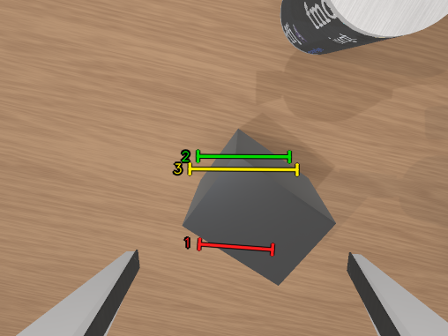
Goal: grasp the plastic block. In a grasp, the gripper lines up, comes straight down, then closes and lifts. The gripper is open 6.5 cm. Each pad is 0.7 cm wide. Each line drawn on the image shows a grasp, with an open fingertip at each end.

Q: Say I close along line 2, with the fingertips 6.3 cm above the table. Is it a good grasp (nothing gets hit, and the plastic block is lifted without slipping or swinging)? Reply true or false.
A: false
